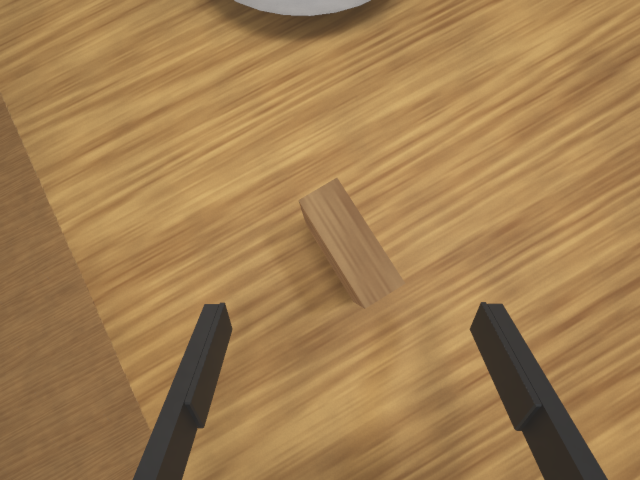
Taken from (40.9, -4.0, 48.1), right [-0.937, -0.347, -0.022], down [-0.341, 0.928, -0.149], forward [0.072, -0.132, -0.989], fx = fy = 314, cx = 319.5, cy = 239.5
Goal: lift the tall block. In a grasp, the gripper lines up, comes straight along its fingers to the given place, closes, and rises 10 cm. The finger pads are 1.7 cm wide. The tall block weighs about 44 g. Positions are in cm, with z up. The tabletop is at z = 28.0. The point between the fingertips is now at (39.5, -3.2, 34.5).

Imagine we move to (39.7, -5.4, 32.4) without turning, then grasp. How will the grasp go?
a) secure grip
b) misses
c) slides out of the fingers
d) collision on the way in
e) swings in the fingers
a

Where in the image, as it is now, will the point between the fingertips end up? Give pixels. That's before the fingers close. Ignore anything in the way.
(358, 269)

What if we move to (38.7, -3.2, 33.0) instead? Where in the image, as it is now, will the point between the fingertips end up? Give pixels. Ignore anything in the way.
(365, 319)

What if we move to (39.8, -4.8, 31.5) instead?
(351, 278)

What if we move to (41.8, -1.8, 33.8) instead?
(289, 325)

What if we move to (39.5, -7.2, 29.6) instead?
(367, 243)

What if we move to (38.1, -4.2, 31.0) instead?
(376, 301)

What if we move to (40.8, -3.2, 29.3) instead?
(322, 299)

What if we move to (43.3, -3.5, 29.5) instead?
(285, 280)
